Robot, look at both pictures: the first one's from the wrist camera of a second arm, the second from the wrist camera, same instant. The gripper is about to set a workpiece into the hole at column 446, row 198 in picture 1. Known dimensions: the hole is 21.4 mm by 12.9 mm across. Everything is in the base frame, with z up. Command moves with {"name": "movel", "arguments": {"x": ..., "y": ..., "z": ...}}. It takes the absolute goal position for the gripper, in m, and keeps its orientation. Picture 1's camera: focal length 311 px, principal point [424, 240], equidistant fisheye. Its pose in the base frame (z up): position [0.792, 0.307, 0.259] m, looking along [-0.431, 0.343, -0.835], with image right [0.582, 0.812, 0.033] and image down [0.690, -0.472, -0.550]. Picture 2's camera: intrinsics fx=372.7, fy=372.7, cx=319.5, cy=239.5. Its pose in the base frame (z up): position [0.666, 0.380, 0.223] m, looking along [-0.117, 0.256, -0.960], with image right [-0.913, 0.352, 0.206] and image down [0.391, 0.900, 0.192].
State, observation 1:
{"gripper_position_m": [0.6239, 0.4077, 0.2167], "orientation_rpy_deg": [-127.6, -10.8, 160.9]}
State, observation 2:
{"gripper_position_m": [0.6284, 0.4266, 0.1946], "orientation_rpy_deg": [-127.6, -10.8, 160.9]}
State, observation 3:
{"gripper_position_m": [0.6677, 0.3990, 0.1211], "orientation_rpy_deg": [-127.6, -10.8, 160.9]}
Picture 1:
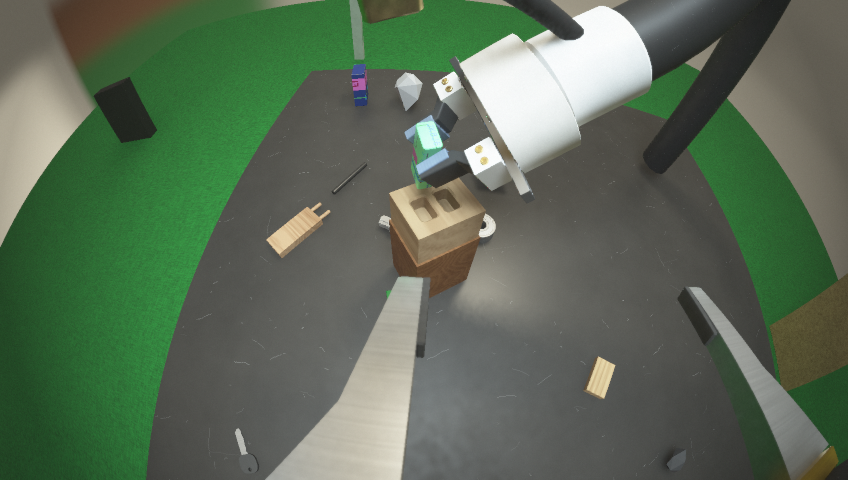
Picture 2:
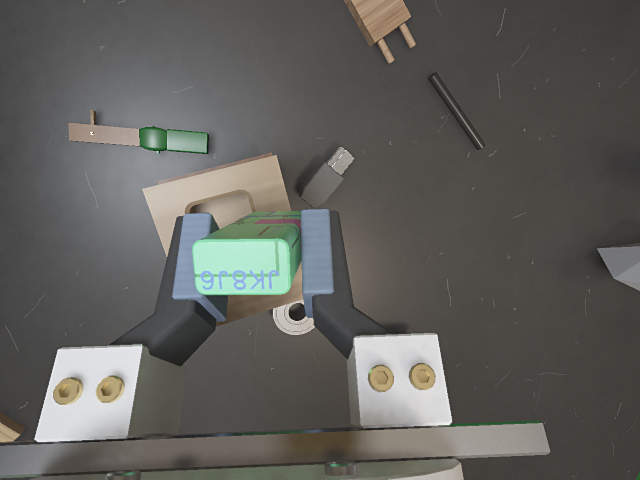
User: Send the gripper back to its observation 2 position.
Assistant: {"name": "movel", "arguments": {"x": 0.6284, "y": 0.4266, "z": 0.1946}}
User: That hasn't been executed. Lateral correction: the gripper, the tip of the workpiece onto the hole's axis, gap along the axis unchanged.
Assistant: {"name": "movel", "arguments": {"x": 0.6872, "y": 0.4086, "z": 0.1211}}
